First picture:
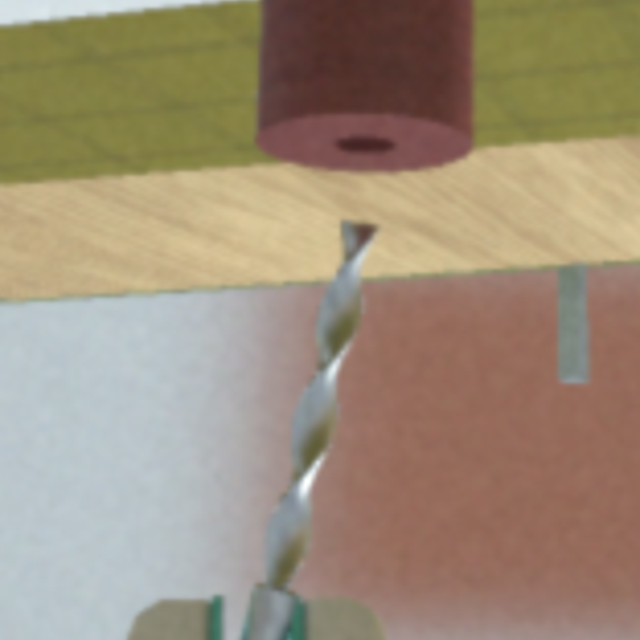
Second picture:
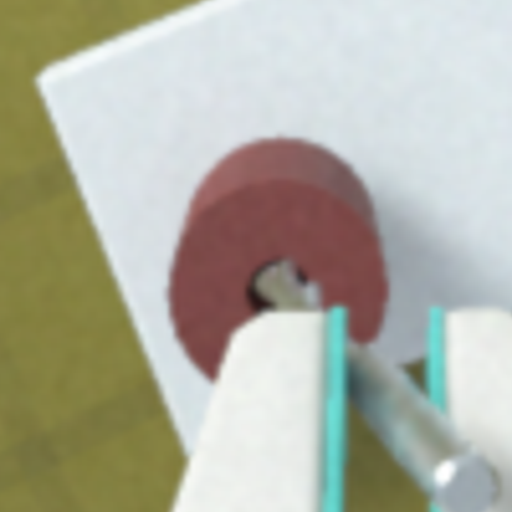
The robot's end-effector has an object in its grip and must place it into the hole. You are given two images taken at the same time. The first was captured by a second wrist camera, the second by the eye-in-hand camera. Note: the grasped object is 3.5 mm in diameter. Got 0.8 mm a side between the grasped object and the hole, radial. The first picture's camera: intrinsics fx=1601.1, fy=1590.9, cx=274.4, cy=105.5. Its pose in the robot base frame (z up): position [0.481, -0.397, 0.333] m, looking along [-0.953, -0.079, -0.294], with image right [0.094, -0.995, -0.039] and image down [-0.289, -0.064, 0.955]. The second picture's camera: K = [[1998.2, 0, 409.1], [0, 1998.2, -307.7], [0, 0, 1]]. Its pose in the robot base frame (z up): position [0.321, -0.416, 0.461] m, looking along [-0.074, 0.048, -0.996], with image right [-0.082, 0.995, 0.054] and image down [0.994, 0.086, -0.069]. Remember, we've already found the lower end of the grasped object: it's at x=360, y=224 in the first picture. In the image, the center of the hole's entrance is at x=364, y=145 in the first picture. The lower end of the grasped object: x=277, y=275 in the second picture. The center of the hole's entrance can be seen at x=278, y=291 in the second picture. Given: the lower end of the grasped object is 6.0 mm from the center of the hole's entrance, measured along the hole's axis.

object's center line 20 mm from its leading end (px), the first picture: x=304, y=468

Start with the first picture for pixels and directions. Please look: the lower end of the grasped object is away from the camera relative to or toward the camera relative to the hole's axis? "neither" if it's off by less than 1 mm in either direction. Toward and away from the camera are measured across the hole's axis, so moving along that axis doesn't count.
away

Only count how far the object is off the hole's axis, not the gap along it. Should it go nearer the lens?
Yes
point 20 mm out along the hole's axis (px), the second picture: x=274, y=357
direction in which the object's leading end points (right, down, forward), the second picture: [-0.25, 0.07, 0.97]

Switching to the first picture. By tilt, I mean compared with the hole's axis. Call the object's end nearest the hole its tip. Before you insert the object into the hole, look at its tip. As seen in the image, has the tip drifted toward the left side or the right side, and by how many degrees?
The right side, 11 degrees

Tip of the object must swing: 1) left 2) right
1
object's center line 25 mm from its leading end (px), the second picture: x=349, y=356
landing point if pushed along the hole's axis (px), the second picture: x=278, y=258

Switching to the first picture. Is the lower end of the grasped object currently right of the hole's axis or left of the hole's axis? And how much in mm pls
0 mm
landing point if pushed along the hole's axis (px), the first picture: x=362, y=153
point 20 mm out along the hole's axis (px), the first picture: x=358, y=393

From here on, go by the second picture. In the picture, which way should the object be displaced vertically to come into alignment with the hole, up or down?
Down

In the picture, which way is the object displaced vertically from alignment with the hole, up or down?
Up
